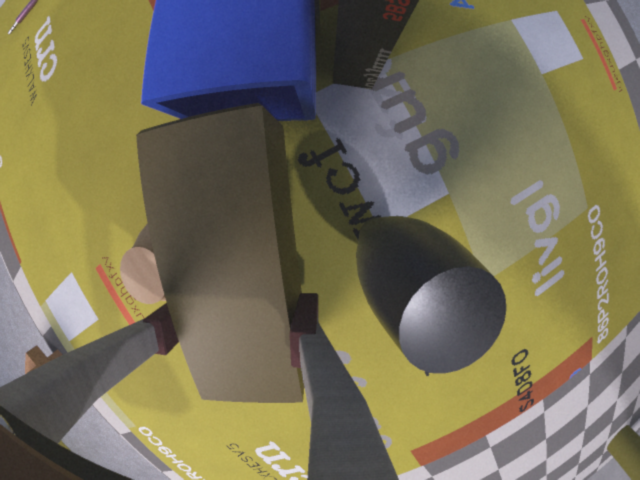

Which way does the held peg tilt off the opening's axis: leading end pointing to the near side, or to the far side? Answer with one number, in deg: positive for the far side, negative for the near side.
-1

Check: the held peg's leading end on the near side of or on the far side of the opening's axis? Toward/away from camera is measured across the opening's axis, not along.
far side

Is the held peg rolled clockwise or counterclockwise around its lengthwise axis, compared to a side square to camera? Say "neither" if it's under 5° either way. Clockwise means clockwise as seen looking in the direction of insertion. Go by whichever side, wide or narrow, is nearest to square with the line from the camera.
counterclockwise
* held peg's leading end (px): (217, 124)
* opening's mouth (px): (239, 108)
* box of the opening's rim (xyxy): [155, 85, 305, 124]
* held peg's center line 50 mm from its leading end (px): (237, 272)
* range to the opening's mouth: 9.4 cm
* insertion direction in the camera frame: [0.00, -0.98, -0.22]
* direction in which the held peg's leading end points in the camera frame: [-0.09, -0.96, -0.26]
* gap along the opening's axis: 4 mm
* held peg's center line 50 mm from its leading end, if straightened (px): (223, 275)
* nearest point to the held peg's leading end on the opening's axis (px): (239, 120)
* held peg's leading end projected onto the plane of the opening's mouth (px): (217, 112)
